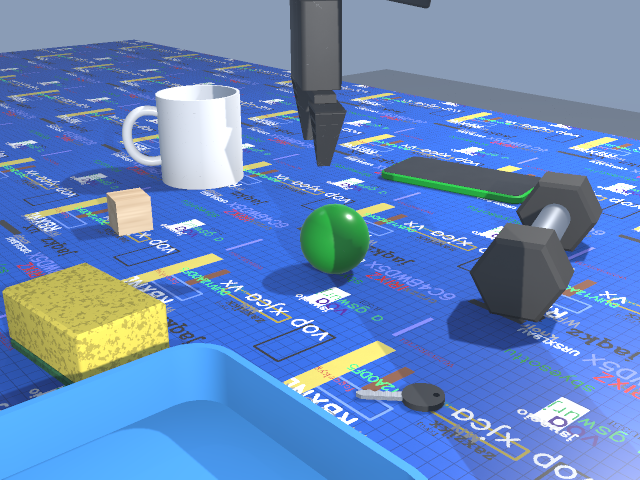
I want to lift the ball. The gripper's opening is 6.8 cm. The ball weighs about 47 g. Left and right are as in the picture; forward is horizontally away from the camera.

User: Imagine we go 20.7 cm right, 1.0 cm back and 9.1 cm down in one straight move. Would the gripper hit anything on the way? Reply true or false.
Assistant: true
